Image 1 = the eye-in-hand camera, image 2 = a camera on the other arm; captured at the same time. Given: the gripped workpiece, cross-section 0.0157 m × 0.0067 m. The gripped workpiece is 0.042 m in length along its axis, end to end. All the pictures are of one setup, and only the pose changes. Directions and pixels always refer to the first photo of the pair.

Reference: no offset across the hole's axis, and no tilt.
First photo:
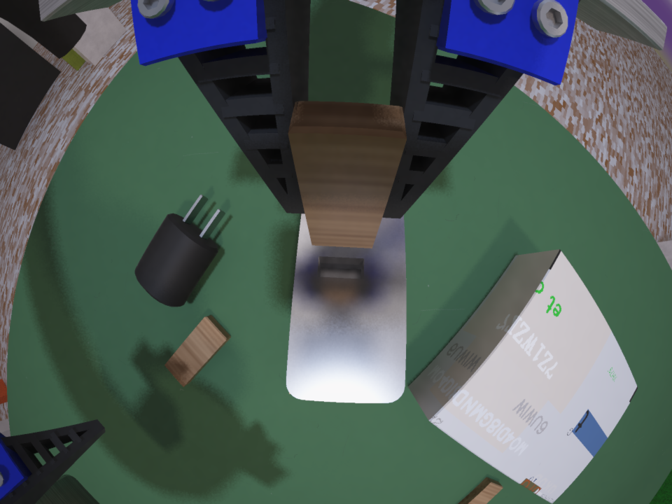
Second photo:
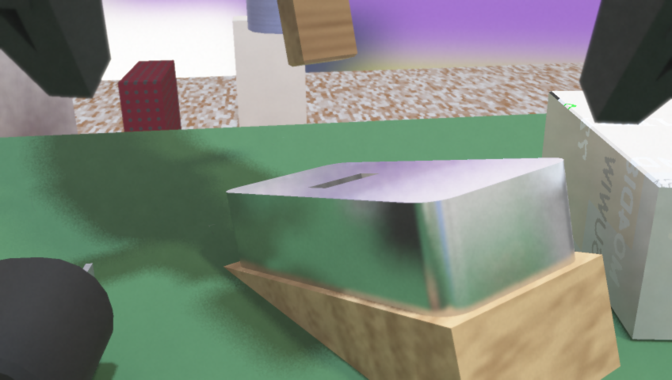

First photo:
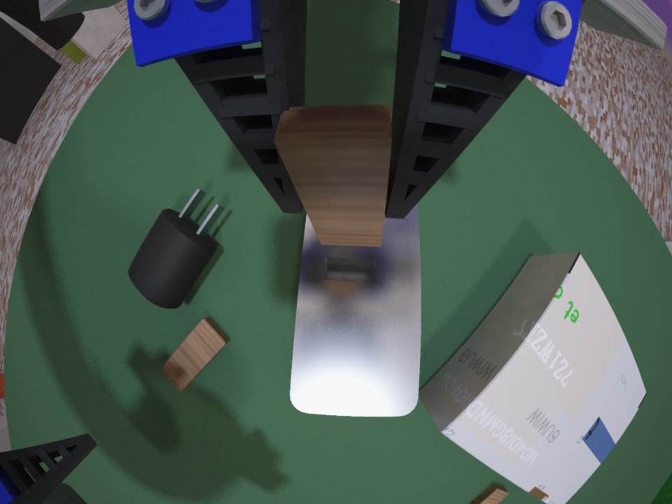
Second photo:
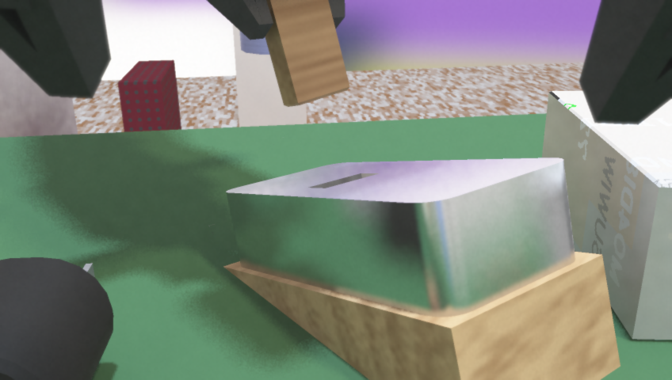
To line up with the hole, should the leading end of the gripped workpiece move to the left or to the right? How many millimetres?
1.2 mm right

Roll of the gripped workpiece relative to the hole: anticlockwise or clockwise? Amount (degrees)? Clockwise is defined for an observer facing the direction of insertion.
1 degree clockwise

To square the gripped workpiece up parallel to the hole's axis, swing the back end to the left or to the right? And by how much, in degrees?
6 degrees right

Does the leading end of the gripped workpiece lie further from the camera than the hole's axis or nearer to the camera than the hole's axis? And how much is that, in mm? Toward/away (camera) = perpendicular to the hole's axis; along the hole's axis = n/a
3.9 mm further
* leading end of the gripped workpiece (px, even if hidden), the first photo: (351, 234)

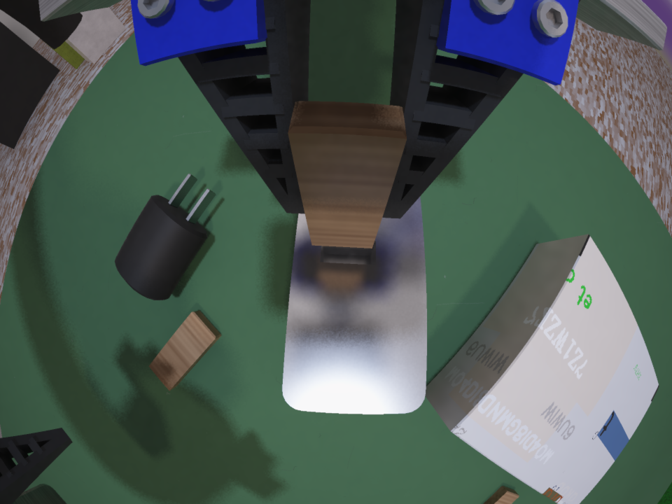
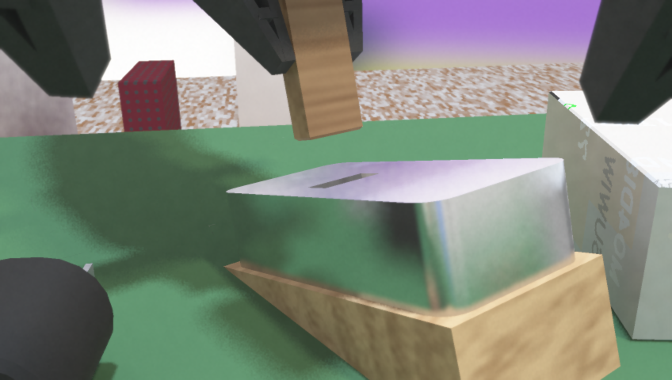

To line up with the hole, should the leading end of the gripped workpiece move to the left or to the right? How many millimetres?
2.0 mm right

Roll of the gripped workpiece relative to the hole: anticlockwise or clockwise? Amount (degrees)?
0 degrees

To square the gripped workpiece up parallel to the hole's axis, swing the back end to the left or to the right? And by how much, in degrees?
0 degrees
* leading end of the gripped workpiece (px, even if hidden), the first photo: (342, 236)

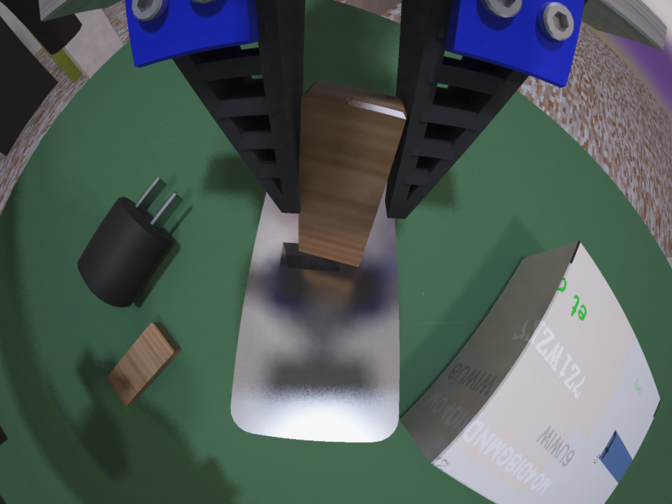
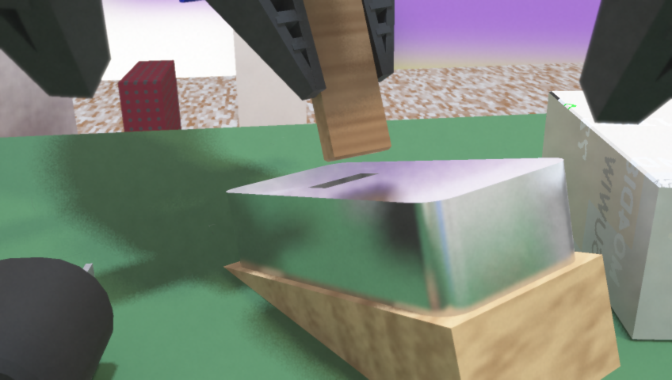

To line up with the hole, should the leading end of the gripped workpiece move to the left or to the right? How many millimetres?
5.4 mm left

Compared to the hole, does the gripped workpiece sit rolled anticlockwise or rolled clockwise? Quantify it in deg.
12 degrees clockwise

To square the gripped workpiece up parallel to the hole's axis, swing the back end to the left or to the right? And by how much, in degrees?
3 degrees left

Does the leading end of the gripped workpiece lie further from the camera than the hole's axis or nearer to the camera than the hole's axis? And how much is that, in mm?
0.5 mm nearer
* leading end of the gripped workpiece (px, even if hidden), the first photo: (331, 250)

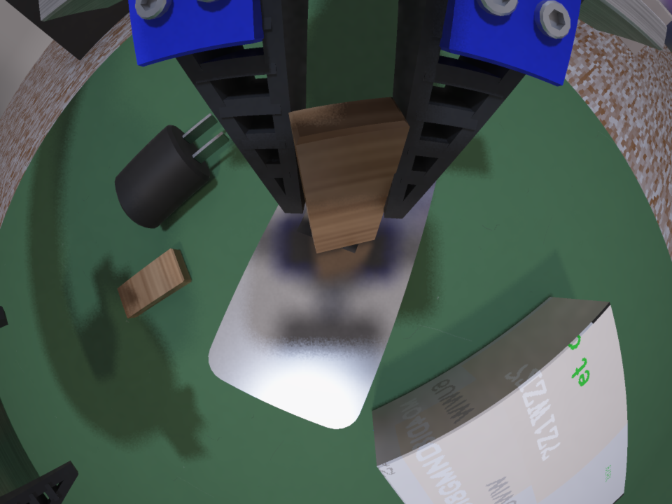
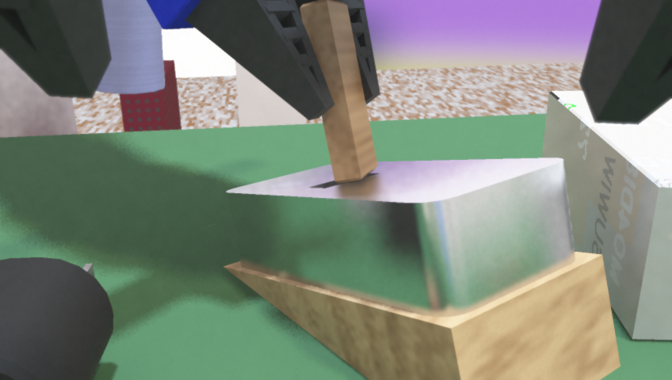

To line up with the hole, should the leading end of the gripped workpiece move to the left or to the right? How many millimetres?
3.3 mm left

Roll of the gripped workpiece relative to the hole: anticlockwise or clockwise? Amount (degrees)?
36 degrees anticlockwise

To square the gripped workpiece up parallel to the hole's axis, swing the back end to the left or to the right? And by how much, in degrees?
1 degree right

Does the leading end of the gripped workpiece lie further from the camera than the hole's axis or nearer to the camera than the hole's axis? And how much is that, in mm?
1.9 mm nearer
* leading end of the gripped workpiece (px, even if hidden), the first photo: (342, 236)
